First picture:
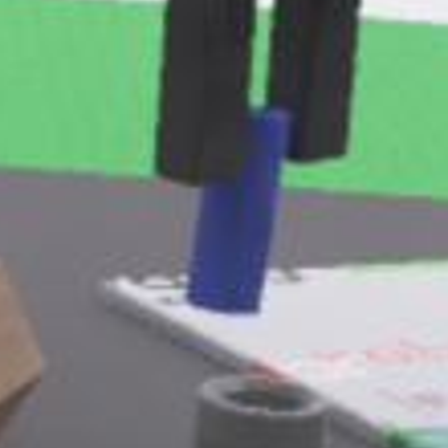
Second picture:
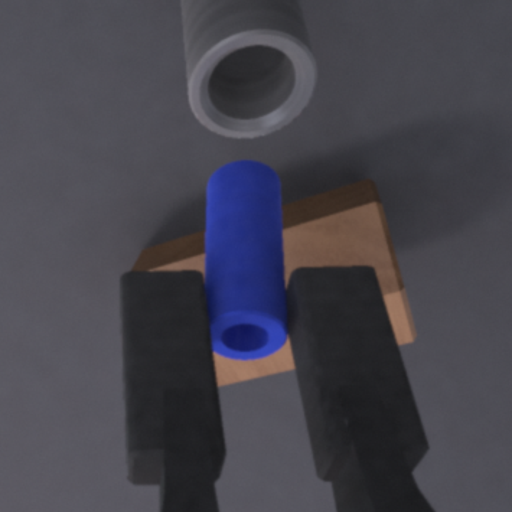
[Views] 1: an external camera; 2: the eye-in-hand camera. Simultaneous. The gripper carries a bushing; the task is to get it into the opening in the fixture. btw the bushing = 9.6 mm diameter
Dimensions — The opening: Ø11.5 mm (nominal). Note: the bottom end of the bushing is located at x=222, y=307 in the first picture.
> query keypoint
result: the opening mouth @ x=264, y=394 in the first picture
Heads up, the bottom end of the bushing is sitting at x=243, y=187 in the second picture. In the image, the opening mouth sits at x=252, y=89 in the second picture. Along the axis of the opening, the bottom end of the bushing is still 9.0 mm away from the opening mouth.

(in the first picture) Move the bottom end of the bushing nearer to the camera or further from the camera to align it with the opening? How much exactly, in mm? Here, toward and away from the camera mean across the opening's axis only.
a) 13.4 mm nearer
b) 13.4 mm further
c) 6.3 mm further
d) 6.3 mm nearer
d
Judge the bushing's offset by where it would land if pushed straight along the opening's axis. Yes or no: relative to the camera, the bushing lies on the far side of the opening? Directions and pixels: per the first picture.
Yes
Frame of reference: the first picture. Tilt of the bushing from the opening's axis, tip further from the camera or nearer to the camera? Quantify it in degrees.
4 degrees nearer
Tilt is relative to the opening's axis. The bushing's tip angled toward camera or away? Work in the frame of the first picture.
toward
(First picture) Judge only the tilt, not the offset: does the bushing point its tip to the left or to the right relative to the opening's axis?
Left
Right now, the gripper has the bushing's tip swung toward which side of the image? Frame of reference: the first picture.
Left
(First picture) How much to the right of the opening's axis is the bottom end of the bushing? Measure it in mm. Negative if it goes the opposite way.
-6.5
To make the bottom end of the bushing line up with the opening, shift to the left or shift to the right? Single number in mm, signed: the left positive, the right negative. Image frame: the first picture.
-6.5
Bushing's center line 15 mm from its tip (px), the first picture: x=240, y=189
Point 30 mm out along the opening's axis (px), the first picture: x=290, y=157
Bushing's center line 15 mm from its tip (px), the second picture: x=244, y=272
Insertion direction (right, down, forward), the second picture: [0.03, -0.81, 0.58]
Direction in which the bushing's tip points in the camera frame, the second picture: [0.12, -0.81, 0.57]
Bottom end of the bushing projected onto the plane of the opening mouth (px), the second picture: x=237, y=144
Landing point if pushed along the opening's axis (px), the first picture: x=214, y=375
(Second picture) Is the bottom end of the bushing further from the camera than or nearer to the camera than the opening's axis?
Further
